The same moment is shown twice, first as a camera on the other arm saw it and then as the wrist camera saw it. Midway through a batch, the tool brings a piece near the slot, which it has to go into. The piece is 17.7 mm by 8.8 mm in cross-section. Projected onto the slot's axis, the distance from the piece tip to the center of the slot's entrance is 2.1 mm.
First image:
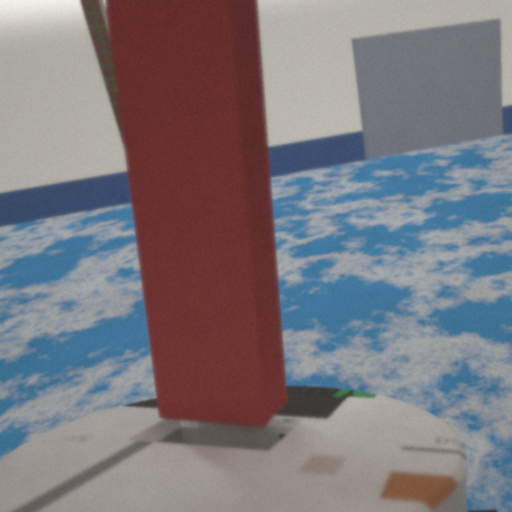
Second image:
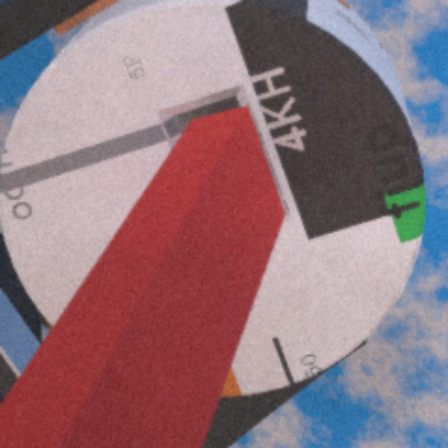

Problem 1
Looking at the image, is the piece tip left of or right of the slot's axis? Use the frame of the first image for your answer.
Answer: Right
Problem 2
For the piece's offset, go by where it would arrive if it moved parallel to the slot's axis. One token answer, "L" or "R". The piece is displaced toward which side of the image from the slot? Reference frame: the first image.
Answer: R
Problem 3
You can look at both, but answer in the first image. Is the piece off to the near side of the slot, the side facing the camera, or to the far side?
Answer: far
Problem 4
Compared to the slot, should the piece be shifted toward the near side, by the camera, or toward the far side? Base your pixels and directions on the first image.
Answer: Toward the near side, 2.2 mm.
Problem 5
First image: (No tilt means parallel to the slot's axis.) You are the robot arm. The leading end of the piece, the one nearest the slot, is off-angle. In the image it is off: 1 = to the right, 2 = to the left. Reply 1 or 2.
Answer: 1
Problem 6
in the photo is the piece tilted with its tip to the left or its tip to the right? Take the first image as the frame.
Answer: right
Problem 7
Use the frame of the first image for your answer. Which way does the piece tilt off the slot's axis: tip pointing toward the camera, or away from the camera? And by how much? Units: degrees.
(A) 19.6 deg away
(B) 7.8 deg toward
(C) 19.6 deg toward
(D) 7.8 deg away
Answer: D
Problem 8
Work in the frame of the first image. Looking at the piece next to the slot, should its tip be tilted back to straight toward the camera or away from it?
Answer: Its tip should be tilted back toward the camera.
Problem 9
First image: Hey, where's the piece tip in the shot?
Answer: (225, 411)
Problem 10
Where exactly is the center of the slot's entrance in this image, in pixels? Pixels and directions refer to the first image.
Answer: (218, 429)
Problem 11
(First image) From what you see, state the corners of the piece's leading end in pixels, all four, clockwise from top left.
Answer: (163, 418), (190, 397), (284, 404), (264, 427)
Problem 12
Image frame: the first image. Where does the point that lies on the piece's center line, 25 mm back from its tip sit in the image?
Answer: (209, 256)
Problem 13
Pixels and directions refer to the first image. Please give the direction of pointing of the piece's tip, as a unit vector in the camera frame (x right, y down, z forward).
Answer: [0.04, 0.98, 0.22]
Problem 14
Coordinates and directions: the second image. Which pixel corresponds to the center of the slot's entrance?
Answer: (225, 166)
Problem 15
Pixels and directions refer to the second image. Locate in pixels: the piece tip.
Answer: (239, 166)
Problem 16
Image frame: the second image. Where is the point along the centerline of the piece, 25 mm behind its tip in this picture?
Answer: (198, 247)
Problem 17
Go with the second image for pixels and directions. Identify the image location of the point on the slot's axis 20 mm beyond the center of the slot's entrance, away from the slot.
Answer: (213, 221)
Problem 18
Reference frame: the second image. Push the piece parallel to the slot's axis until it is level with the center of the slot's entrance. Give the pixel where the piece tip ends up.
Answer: (240, 161)
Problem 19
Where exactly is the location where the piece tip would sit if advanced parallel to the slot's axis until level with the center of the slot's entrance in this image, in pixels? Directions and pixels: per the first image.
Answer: (225, 424)
